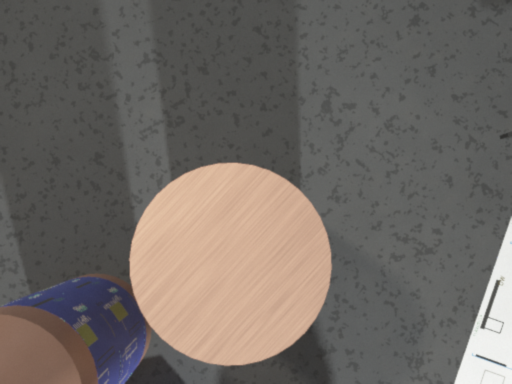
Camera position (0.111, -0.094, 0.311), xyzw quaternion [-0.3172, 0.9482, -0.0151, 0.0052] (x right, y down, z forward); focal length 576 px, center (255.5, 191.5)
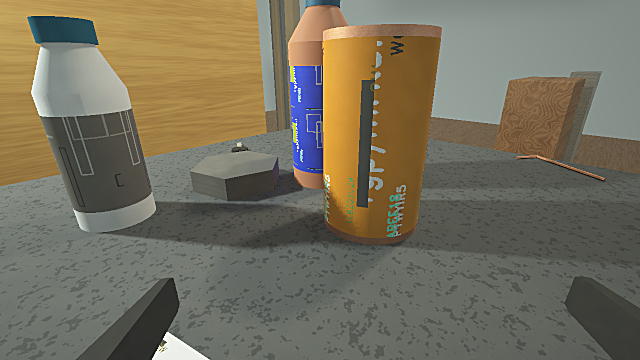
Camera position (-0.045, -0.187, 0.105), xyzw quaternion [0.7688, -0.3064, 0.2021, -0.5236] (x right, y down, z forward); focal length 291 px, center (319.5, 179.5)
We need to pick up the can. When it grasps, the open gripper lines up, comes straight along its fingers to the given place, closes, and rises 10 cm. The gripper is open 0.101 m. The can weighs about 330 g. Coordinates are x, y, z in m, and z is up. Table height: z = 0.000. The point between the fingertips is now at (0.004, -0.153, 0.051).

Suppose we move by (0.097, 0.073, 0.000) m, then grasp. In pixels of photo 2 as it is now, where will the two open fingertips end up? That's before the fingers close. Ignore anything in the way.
(295, 155) and (454, 154)

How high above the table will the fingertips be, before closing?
0.050 m

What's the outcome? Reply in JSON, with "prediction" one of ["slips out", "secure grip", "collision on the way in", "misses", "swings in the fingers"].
{"prediction": "secure grip"}
